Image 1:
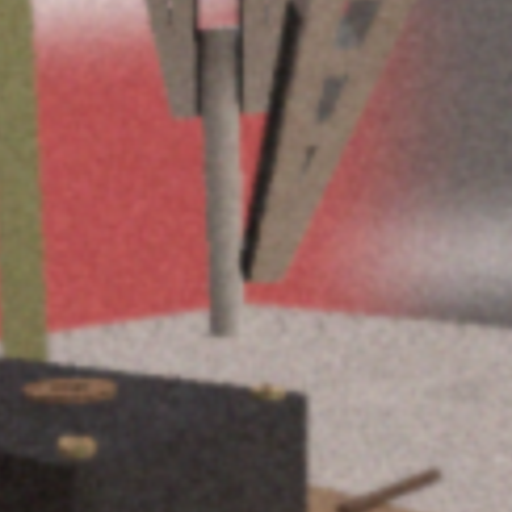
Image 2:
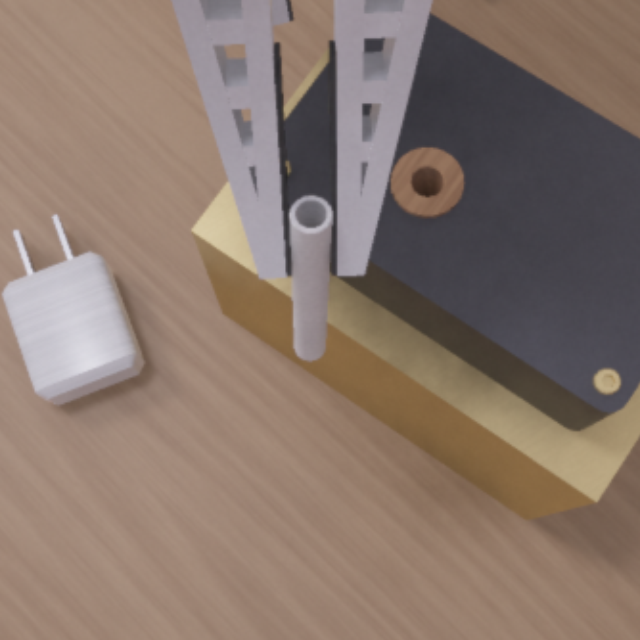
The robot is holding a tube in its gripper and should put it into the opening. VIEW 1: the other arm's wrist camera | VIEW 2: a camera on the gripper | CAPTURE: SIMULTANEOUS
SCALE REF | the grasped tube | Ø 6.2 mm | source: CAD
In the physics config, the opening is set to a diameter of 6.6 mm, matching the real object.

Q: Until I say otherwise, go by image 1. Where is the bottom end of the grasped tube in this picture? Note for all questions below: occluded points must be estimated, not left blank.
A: (227, 333)
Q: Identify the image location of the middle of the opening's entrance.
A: (69, 386)
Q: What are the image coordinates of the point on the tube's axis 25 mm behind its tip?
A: (223, 198)
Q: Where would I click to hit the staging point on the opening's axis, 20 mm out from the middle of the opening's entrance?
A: (64, 263)
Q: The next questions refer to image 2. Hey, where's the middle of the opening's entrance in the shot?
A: (427, 181)
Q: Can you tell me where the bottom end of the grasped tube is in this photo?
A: (310, 346)
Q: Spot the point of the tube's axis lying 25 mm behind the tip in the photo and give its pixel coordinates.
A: (310, 295)
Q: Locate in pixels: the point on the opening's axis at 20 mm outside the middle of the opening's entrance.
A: (439, 139)
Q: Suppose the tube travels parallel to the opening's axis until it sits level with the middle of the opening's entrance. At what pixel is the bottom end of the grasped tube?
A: (310, 349)
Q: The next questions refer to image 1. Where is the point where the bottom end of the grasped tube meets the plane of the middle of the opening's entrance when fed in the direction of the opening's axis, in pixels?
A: (227, 348)
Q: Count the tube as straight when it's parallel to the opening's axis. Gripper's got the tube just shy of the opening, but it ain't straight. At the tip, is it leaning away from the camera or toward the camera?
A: Away
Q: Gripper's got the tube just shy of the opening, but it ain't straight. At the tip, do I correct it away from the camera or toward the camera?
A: Toward
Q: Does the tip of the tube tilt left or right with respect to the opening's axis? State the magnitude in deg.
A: 1 deg right
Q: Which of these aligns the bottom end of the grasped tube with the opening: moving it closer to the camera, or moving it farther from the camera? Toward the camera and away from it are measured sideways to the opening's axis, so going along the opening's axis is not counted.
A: closer
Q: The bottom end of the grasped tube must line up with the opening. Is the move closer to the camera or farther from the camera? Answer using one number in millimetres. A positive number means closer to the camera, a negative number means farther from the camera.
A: 33
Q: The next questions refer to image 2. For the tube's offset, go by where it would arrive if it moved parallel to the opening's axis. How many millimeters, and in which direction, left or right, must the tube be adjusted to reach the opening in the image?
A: 18 mm, right
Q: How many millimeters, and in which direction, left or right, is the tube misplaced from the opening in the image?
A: 18 mm, left
